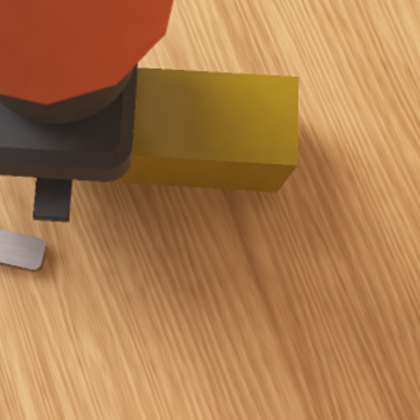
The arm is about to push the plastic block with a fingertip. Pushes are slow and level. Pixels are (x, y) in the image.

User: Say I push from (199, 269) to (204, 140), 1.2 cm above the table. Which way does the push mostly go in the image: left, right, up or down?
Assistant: up

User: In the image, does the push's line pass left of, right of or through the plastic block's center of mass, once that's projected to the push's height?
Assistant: Through it

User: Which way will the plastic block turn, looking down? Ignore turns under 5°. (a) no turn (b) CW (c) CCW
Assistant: a
